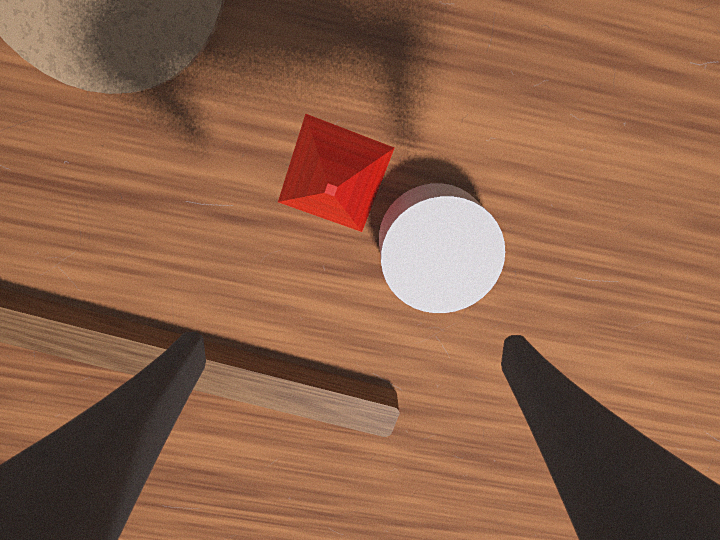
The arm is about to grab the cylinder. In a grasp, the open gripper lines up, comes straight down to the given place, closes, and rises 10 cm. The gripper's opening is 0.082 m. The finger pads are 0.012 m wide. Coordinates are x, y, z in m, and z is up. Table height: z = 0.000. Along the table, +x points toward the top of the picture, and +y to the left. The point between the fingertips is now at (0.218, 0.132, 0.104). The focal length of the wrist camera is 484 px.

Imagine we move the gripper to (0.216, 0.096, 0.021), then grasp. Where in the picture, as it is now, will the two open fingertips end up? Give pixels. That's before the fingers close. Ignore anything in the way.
(343, 255) and (532, 257)

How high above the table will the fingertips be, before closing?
0.021 m

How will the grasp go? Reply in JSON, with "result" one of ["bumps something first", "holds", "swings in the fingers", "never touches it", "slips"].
{"result": "holds"}
